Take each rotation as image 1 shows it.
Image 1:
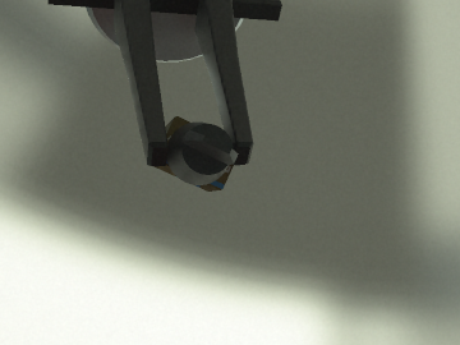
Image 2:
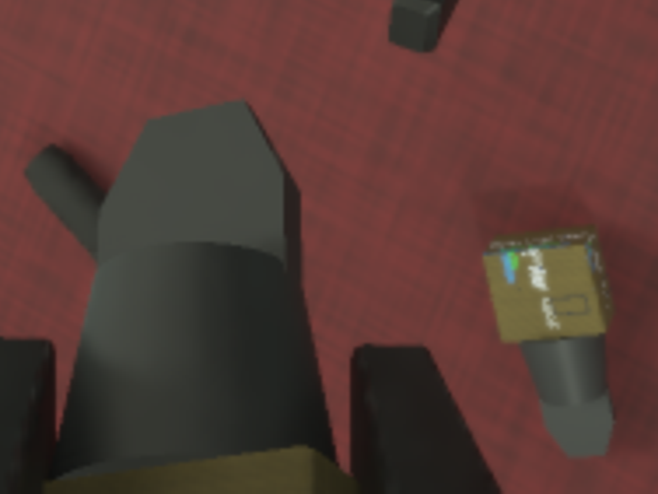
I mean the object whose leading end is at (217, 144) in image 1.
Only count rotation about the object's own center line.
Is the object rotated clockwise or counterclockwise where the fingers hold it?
Clockwise
